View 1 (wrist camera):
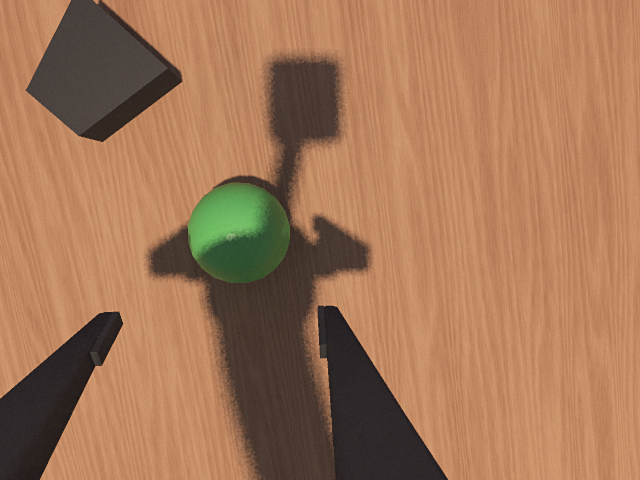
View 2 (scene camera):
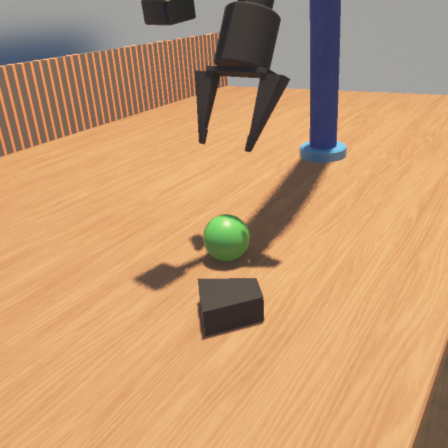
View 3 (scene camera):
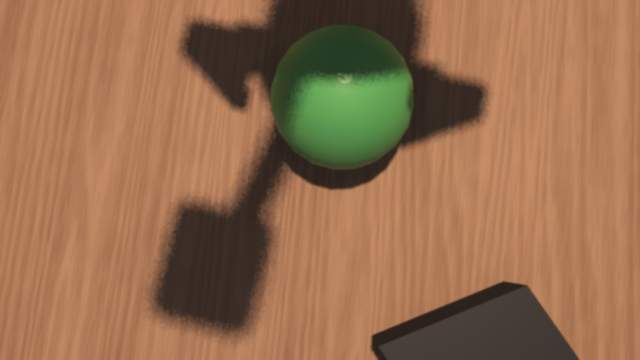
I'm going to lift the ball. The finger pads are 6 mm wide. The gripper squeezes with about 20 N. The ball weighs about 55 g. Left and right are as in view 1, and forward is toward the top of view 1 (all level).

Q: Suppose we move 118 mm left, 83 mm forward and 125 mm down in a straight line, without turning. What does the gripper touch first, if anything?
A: The trapezoidal plastic block
